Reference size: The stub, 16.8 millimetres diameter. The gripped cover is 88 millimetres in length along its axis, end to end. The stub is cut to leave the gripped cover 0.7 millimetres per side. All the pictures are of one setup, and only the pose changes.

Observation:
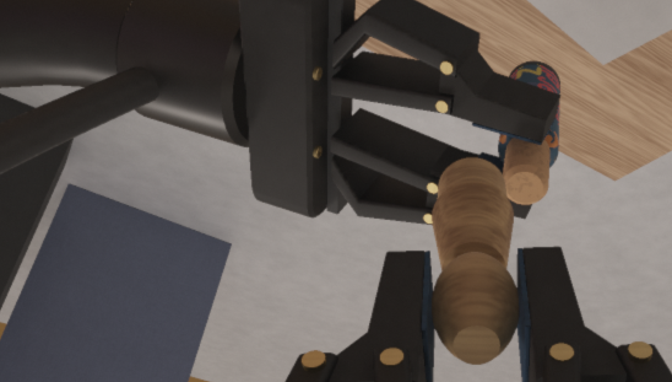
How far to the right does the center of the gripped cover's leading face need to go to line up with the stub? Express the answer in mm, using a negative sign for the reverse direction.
18
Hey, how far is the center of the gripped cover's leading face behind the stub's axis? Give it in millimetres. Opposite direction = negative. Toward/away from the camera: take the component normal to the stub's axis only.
-12
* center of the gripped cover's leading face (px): (472, 189)
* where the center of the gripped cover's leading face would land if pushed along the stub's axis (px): (479, 151)

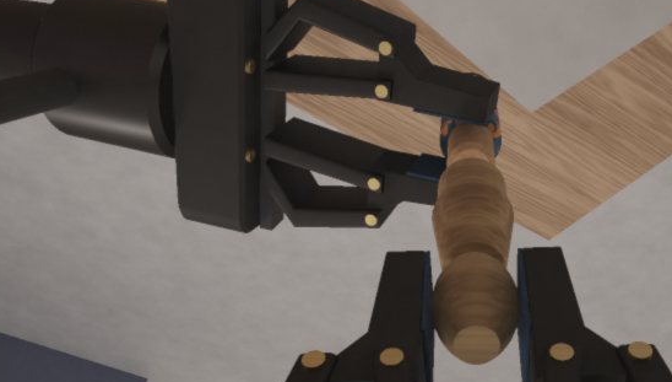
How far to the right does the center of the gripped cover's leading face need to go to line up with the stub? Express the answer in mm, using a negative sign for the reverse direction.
0
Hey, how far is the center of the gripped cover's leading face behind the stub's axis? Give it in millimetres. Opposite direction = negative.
0
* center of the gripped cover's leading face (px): (472, 189)
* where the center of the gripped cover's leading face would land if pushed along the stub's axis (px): (471, 167)

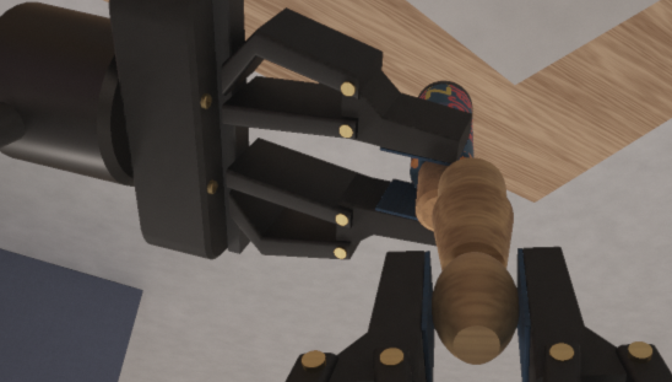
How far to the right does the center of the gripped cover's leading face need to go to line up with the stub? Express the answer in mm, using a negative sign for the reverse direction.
-10
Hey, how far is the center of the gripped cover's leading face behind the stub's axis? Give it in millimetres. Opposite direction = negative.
-10
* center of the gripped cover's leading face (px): (472, 189)
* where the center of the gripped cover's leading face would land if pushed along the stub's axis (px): (471, 186)

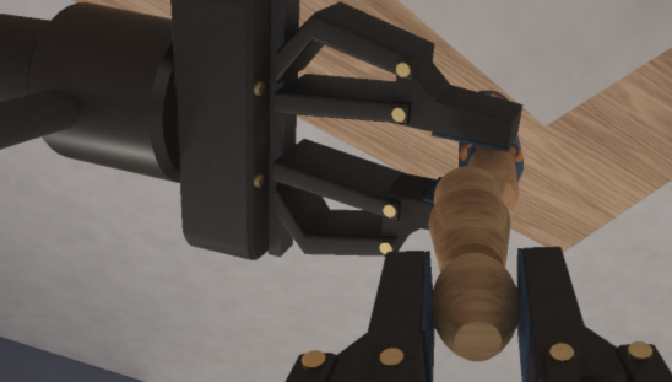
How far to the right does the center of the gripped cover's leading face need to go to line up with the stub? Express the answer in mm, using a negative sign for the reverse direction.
8
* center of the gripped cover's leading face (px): (468, 198)
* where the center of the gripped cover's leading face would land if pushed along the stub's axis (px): (467, 195)

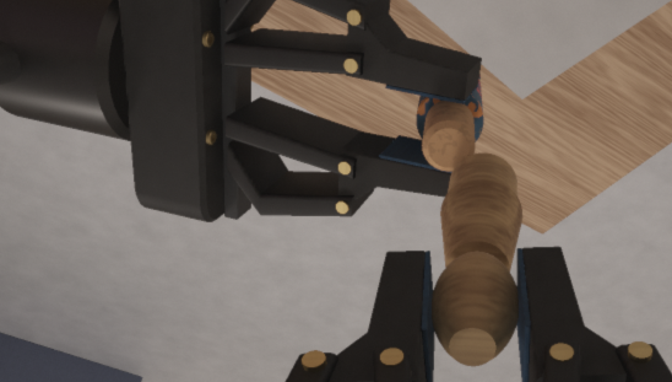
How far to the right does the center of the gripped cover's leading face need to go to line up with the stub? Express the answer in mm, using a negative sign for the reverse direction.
-11
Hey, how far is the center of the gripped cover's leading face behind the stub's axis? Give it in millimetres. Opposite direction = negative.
12
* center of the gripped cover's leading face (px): (483, 184)
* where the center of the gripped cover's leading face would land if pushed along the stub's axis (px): (483, 182)

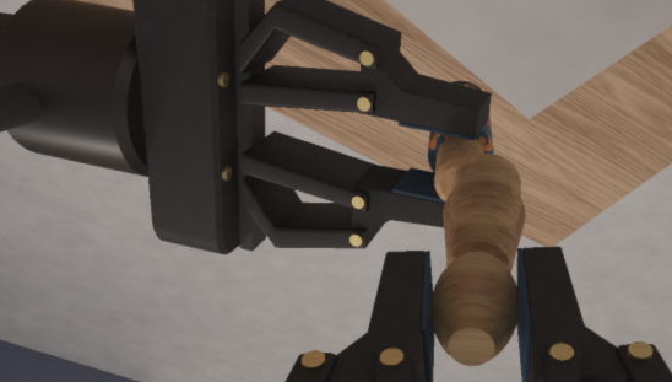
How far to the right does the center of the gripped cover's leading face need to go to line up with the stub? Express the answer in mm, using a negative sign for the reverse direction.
-9
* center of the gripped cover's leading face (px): (487, 185)
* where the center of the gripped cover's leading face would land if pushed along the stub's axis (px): (487, 183)

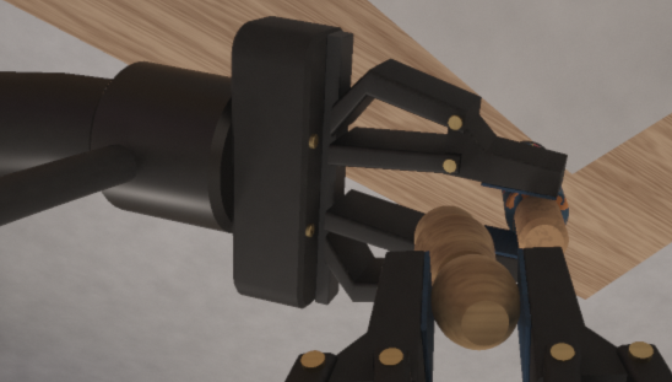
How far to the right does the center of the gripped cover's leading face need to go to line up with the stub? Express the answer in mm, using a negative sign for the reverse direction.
32
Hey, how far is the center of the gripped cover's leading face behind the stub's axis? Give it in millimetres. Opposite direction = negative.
-6
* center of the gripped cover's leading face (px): (447, 238)
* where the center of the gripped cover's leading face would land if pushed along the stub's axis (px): (447, 234)

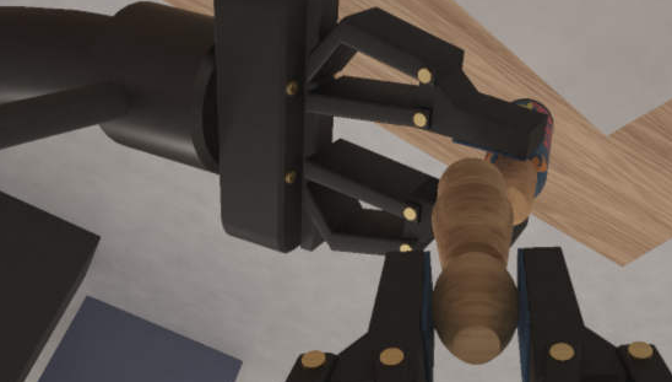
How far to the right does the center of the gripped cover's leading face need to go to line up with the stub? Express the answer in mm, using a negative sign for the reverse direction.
12
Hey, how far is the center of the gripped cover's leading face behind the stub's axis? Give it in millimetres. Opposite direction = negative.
-2
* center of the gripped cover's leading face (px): (472, 189)
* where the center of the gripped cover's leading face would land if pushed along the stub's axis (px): (472, 187)
